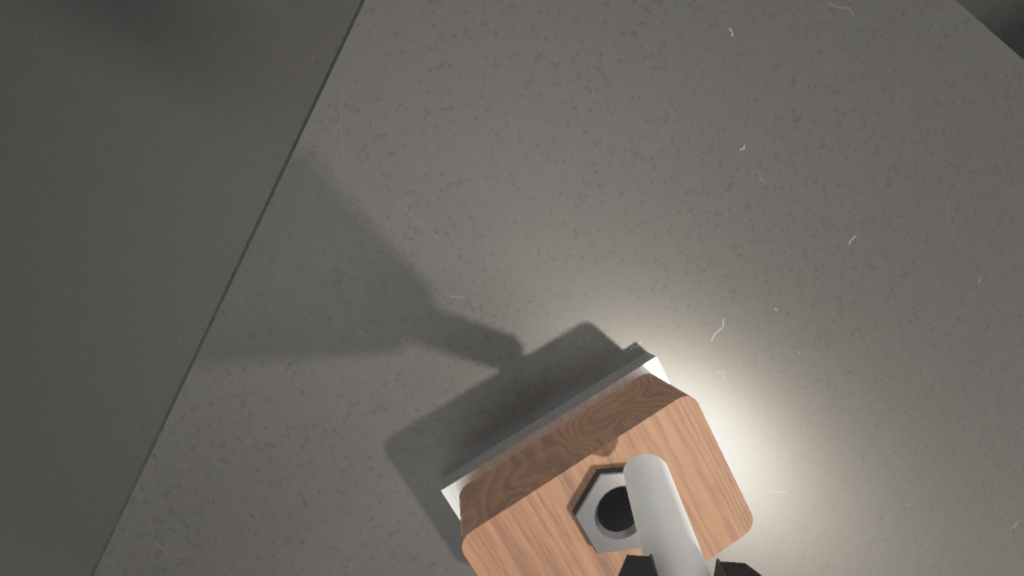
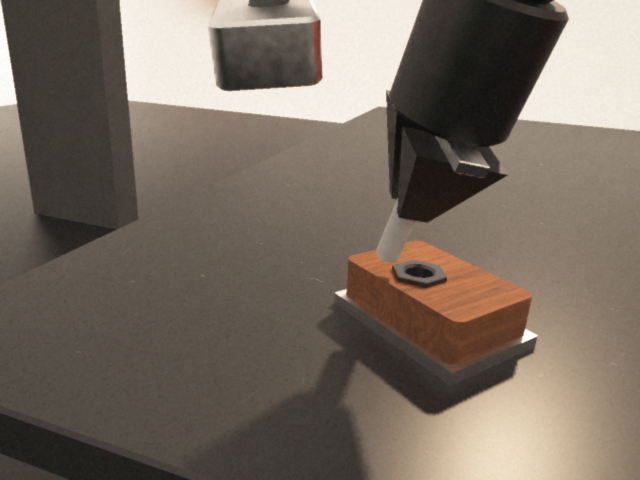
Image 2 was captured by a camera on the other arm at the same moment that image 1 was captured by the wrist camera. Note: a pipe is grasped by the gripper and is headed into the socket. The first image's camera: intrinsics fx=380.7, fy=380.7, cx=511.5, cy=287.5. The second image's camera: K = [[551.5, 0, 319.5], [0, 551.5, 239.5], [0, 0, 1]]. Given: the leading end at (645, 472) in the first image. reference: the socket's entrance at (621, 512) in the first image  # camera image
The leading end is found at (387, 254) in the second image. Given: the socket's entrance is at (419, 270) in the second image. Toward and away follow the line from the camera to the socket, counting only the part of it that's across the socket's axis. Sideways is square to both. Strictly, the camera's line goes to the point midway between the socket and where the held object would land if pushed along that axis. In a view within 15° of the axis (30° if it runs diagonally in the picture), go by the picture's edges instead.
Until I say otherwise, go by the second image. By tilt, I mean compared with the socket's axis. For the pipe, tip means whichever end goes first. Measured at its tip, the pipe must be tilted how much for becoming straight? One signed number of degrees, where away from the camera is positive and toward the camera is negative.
-12°
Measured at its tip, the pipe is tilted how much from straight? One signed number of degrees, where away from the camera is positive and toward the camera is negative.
+12°
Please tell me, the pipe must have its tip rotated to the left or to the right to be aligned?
To the right.
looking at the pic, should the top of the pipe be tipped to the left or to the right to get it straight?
left
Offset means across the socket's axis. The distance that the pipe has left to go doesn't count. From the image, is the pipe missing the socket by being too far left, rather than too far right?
Yes
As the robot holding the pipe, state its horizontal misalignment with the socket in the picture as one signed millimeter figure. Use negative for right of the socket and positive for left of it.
+19.6 mm
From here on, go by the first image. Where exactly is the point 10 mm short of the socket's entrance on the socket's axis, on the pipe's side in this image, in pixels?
(635, 533)
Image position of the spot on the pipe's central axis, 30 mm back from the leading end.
(674, 564)
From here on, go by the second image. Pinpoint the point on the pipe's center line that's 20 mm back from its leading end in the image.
(398, 228)
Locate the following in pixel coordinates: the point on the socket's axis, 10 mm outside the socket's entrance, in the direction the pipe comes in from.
(421, 255)
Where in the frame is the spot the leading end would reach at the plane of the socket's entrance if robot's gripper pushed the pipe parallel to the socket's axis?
(385, 268)
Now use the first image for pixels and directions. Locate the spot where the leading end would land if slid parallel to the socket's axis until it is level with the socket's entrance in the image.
(632, 458)
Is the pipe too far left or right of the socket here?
right
